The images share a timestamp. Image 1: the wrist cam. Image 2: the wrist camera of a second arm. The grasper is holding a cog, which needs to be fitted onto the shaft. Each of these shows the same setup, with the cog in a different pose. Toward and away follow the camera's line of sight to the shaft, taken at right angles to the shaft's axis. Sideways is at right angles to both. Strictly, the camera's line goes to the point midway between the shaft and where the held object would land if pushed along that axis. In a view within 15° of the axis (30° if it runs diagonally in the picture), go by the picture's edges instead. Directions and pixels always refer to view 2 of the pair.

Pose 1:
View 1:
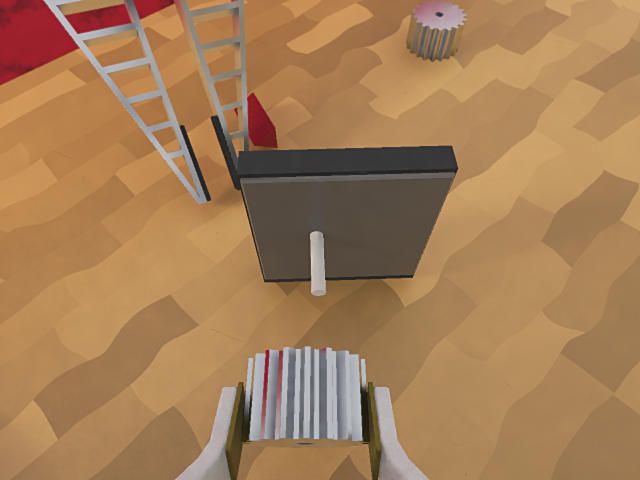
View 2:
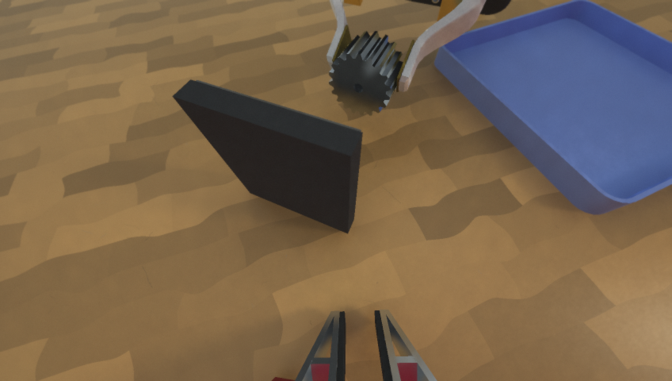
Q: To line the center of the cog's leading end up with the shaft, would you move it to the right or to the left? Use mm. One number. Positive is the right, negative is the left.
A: -2.0
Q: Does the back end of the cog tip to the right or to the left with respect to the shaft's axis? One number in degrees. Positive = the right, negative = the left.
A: +3
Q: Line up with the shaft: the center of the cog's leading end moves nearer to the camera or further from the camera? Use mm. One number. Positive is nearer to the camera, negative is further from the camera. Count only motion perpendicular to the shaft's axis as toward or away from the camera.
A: -6.9
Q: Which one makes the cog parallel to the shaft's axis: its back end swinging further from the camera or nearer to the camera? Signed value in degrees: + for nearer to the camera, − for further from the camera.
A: +1
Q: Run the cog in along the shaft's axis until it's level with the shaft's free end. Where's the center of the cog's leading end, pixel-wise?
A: [339, 121]

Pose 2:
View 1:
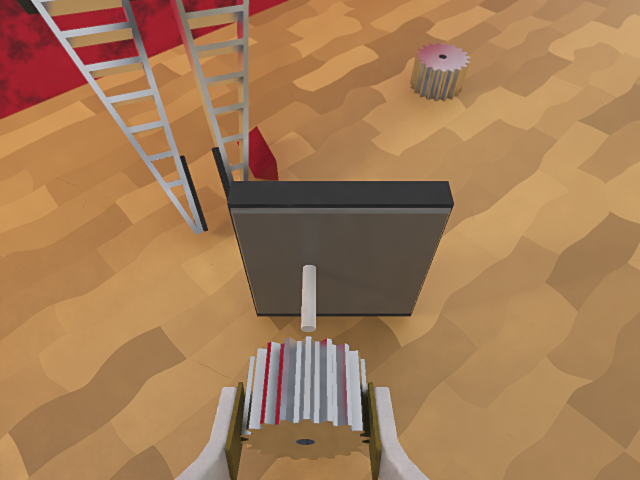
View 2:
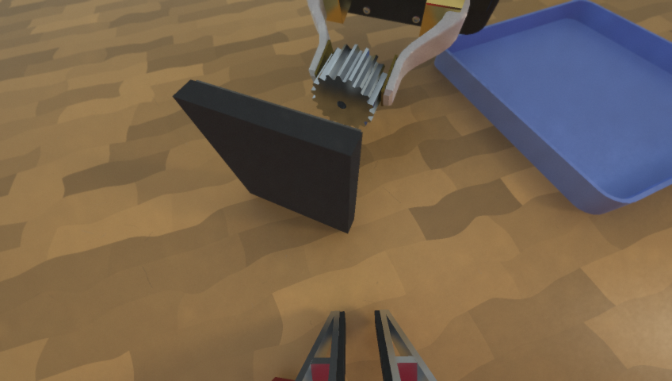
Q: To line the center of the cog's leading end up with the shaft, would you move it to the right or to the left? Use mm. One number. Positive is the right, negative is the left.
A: +1.1
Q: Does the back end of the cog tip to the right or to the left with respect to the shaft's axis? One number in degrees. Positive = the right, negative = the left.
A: -2
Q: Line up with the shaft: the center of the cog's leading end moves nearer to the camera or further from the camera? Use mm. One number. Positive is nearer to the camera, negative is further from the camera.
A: -2.7
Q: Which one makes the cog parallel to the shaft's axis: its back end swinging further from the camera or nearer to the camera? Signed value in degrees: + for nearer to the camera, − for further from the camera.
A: -5
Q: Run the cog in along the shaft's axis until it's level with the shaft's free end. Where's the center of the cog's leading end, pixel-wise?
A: [331, 122]

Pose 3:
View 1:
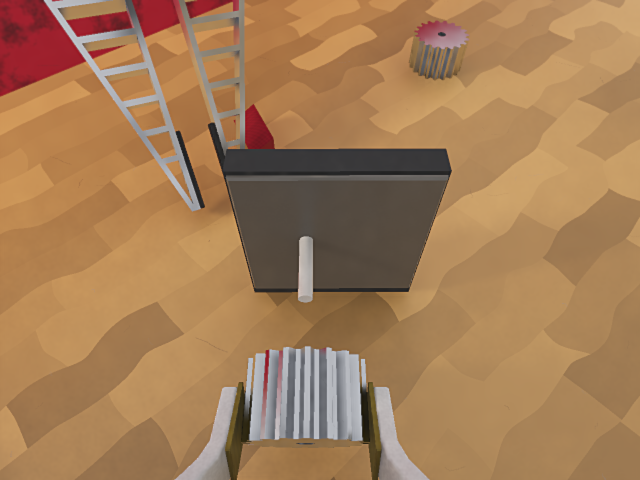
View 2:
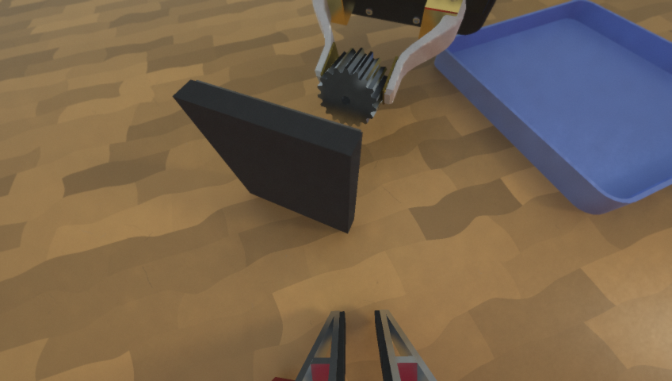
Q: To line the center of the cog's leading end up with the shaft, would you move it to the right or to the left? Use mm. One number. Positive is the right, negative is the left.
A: +0.4
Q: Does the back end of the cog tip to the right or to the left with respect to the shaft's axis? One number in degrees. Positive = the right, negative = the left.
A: +2
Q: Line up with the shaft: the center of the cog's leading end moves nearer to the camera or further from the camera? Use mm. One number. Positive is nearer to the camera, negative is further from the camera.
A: +1.2
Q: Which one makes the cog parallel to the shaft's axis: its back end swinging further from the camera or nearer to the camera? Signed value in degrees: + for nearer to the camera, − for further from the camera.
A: +5
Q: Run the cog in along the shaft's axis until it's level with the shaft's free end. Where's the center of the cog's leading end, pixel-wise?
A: [330, 127]

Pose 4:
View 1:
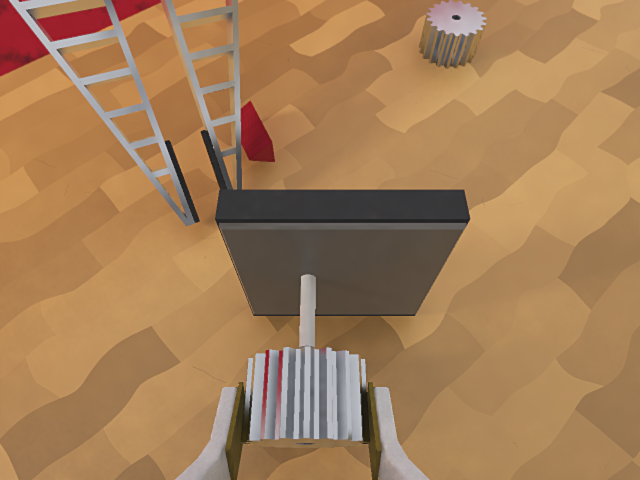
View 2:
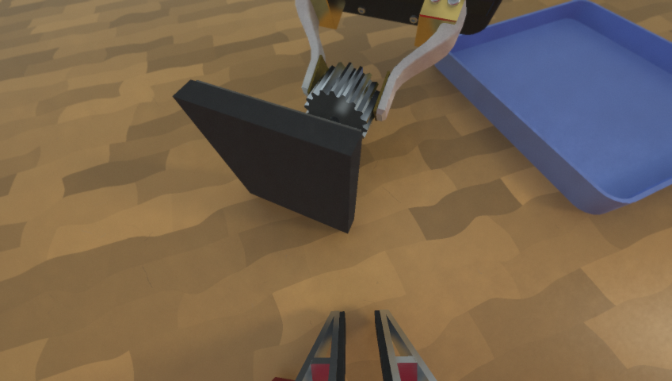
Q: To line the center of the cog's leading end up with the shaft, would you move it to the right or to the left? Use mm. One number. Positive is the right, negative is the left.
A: 0.0
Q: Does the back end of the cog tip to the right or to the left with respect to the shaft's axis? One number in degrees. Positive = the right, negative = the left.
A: 0
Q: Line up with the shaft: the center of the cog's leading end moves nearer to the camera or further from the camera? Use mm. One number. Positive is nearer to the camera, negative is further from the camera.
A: 0.0
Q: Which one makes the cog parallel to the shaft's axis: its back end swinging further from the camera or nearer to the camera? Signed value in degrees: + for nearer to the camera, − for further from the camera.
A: 0
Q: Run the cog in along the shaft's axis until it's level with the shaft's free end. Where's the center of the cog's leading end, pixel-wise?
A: [331, 126]
